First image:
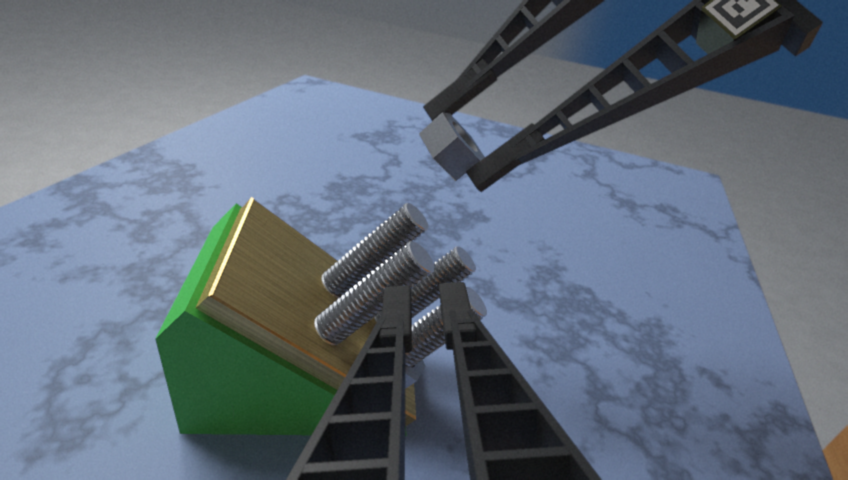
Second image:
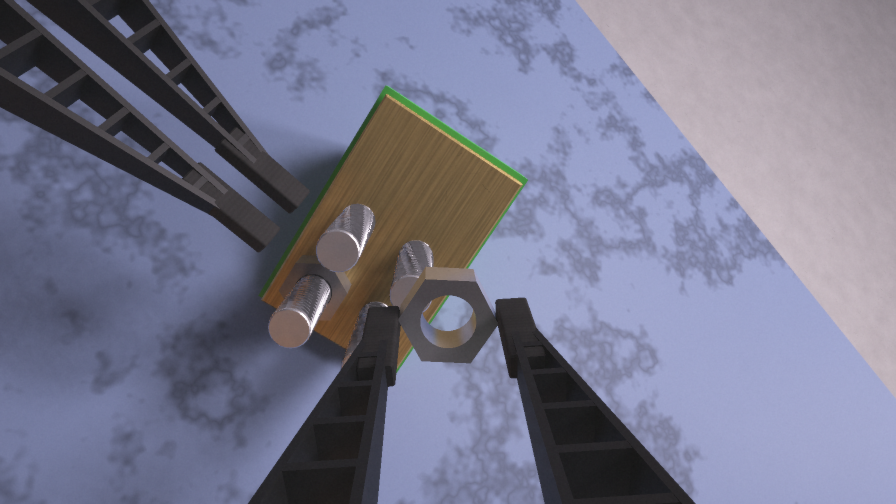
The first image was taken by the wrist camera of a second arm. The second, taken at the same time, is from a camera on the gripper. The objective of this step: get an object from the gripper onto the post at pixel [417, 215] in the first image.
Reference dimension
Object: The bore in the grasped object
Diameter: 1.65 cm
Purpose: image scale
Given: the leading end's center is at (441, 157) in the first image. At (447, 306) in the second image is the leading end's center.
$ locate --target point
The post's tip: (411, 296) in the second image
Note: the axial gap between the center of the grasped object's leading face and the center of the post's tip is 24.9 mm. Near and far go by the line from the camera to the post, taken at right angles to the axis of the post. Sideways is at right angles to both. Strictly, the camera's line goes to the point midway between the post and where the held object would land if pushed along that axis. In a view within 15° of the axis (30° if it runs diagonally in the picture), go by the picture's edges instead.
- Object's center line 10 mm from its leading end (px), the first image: (458, 142)
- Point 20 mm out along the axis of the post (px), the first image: (451, 188)
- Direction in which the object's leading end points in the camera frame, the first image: [-0.74, 0.58, 0.34]
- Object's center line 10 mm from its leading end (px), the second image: (448, 317)
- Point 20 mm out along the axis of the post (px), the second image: (408, 315)
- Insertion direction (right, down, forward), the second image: [-0.02, -0.24, 0.97]
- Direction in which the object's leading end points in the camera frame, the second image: [-0.02, -0.24, 0.97]
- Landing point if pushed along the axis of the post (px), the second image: (446, 283)
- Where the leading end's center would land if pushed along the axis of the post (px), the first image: (400, 192)
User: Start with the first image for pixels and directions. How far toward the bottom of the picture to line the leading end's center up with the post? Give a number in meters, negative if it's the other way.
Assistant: 0.013
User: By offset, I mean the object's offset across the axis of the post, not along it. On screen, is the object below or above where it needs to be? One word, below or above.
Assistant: above
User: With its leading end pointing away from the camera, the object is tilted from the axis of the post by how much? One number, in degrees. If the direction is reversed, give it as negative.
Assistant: 0
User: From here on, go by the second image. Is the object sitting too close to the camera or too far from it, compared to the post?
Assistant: Too close
